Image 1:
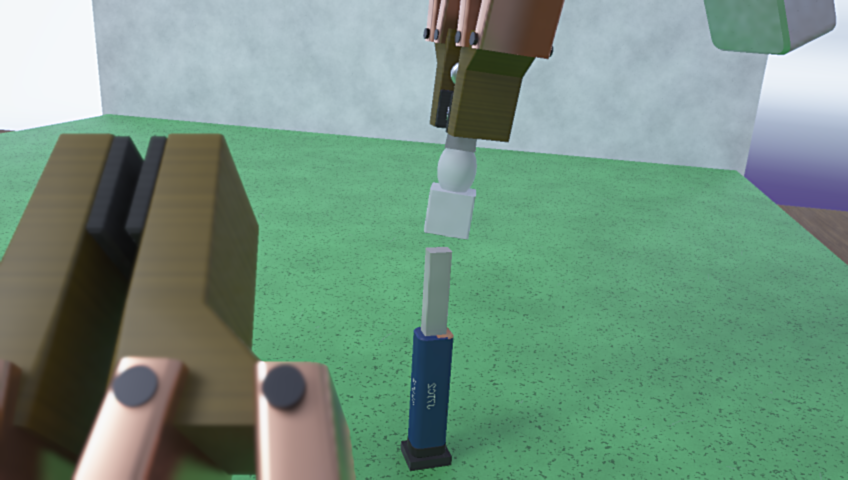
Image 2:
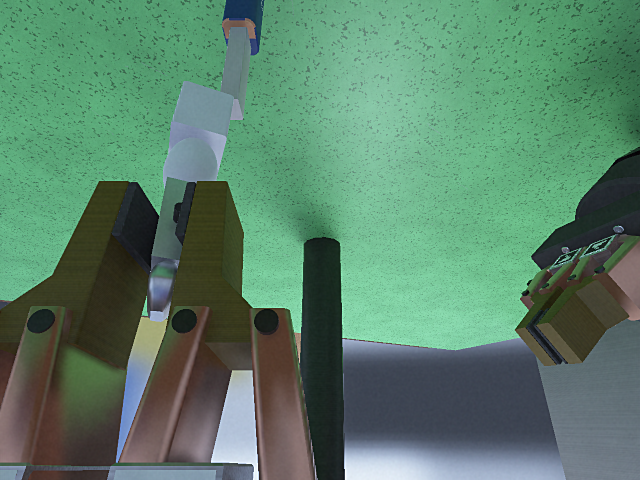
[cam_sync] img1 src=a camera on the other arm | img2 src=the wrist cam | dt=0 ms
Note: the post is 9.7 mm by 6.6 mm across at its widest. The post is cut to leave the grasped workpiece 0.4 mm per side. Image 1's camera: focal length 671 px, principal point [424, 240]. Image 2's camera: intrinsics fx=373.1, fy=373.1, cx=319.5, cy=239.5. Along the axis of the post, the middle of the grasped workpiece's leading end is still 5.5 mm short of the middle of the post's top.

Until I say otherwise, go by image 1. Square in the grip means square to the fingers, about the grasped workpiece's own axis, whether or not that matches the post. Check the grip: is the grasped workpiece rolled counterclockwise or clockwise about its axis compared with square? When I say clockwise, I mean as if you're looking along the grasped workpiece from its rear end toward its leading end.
clockwise
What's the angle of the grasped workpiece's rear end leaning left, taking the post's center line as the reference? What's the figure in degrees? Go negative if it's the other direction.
-5.2
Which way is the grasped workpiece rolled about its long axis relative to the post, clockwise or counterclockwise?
clockwise
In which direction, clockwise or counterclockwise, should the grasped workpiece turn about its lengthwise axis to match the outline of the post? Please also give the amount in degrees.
22.3° counterclockwise
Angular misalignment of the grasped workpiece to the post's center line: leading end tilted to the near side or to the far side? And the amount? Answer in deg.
2.0° to the near side
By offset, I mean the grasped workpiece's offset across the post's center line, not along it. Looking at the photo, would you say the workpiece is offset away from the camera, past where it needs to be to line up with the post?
Yes
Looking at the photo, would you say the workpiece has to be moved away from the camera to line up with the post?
No
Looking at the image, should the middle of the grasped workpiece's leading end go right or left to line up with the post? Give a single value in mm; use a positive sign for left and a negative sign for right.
2.8
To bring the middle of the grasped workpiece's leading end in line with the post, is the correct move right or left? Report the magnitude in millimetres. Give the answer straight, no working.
2.8 mm left
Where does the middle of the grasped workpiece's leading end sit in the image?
[446, 231]
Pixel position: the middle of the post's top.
[438, 249]
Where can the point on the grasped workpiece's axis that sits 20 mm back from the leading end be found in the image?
[454, 185]
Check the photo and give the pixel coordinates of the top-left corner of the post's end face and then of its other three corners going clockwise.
[425, 247], [447, 246], [452, 251], [430, 253]
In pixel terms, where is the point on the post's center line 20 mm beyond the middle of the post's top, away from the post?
[441, 203]
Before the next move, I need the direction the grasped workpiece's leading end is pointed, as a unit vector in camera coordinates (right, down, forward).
[-0.15, 0.95, 0.28]
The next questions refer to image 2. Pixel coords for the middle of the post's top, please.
[231, 109]
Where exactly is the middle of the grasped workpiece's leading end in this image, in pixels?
[205, 110]
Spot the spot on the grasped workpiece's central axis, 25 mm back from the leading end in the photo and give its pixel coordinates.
[192, 167]
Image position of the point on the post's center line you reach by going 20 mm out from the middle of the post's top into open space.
[225, 155]
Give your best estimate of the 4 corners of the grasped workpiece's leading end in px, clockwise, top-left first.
[183, 79], [234, 95], [224, 136], [178, 123]
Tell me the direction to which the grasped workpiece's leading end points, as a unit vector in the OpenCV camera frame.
[0.00, -0.85, 0.52]
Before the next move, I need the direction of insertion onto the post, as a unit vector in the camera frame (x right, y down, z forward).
[0.00, -0.90, 0.44]
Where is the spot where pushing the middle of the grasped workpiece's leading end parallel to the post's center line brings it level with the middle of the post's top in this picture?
[207, 97]
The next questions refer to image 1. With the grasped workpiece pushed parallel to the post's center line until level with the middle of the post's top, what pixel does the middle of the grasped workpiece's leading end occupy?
[445, 244]
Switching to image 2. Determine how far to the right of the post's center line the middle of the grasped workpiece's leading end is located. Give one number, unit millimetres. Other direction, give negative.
-8.2
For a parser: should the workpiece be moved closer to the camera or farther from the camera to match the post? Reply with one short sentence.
It should be moved farther from the camera.
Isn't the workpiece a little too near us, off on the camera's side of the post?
Yes
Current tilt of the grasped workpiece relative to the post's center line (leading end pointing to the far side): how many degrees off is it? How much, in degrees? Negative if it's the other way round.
5.2
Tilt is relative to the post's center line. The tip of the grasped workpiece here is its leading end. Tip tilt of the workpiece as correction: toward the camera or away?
As correction, the tip should be tilted 5.2° toward the camera.
